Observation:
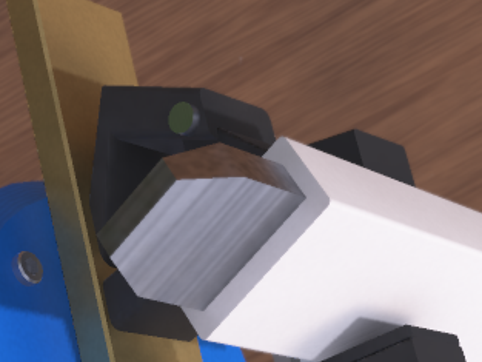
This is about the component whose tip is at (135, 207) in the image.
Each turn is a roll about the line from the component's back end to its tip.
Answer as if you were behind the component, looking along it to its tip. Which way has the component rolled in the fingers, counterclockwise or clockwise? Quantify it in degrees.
22° clockwise

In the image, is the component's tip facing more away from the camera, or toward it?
Toward
